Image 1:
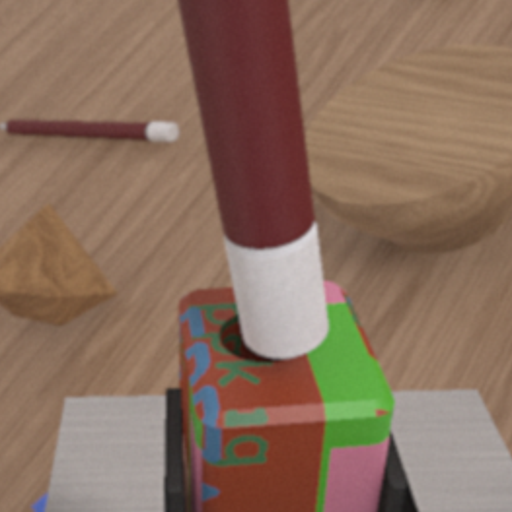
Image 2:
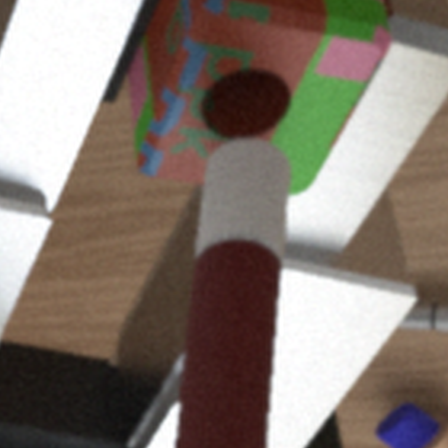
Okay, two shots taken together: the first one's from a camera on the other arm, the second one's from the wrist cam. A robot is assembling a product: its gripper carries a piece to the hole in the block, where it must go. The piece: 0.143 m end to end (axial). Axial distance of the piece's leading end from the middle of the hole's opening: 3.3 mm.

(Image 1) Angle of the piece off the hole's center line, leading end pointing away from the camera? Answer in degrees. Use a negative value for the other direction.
4
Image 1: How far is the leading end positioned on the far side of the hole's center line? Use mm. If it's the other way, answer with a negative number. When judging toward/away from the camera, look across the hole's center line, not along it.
-4
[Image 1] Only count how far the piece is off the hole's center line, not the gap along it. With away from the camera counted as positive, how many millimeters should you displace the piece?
4 mm
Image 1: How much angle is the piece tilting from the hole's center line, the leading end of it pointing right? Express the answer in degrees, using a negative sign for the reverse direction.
10
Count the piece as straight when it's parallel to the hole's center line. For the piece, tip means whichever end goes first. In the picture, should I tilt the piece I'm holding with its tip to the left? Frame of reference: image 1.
Yes
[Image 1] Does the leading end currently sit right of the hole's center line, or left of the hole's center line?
Right
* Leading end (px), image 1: [286, 336]
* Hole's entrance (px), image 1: [260, 335]
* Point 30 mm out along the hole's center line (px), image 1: [274, 77]
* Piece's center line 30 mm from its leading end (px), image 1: [244, 70]
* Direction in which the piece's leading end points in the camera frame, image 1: [0.18, 0.81, 0.56]
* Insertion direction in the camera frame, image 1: [0.00, 0.84, 0.54]
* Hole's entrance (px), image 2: [245, 104]
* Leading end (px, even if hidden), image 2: [249, 164]
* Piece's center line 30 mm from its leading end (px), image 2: [225, 396]
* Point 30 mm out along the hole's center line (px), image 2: [279, 343]
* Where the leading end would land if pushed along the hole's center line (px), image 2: [245, 140]
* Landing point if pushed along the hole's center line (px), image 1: [284, 360]
